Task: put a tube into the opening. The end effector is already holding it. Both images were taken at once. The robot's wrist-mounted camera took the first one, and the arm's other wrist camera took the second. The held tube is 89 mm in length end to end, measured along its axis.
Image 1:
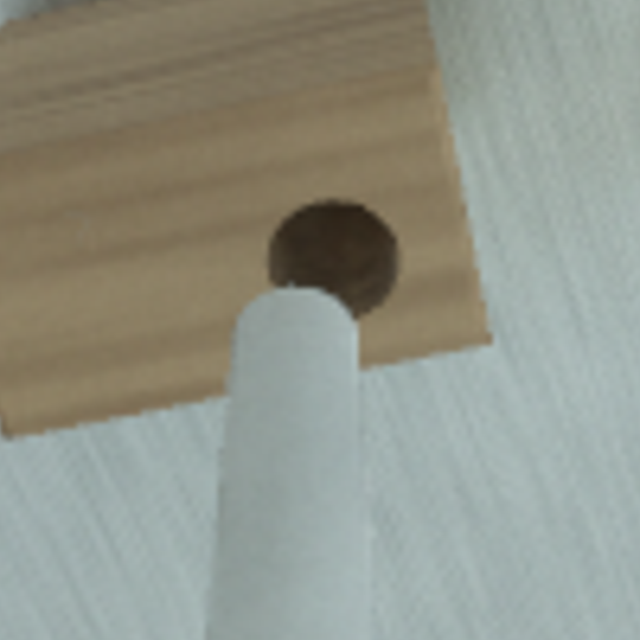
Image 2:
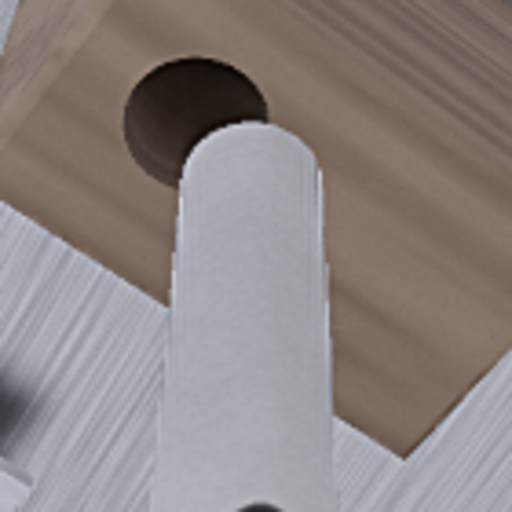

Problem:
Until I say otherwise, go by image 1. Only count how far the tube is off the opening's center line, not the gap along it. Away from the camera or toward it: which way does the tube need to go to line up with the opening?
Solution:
toward
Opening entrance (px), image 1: (333, 262)
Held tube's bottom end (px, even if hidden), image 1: (295, 339)
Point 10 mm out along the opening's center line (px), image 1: (334, 308)
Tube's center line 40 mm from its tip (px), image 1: (291, 603)
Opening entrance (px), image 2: (196, 125)
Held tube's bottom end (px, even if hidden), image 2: (252, 181)
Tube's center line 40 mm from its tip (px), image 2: (244, 477)
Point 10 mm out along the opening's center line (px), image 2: (192, 179)
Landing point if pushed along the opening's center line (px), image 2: (253, 131)
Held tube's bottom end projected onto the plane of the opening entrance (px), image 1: (296, 294)
